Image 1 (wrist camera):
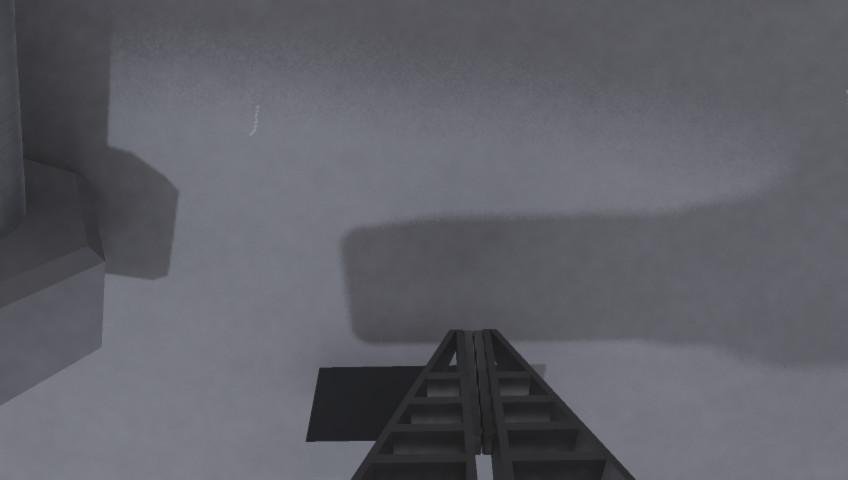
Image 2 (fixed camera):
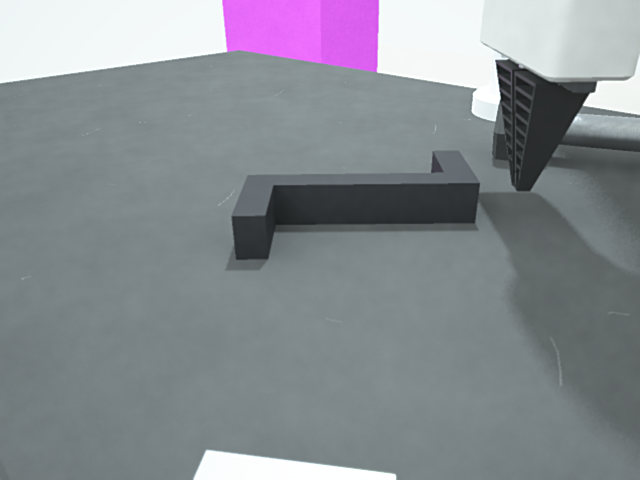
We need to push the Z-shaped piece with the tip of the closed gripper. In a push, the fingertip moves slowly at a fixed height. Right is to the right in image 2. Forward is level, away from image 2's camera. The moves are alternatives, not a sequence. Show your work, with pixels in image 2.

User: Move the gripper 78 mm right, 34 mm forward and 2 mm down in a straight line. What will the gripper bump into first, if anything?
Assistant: Path of the gripper's tip: [520, 187] to [621, 169]
Height above the table: 17 mm to 15 mm
Nothing is in the way.
Answer: Nothing

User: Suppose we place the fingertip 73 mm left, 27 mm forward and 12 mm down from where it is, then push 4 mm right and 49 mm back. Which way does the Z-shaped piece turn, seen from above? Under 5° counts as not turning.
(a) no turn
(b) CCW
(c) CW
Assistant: Center of mass: [360, 198]
Path: [394, 191] to [411, 222]
Looking along the push, its line passes 27 mm left of the center of mass.
Pushing on the left turns it clockwise.
Answer: c

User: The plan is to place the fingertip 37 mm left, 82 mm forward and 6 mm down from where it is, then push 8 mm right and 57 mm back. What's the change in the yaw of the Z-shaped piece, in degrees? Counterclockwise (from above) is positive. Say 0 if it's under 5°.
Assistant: Center of mass: [360, 198]
Path: [433, 155] to [461, 182]
Looking along the push, its line passes 71 mm left of the center of mass.
Pushing on the left turns it clockwise.
Answer: -16
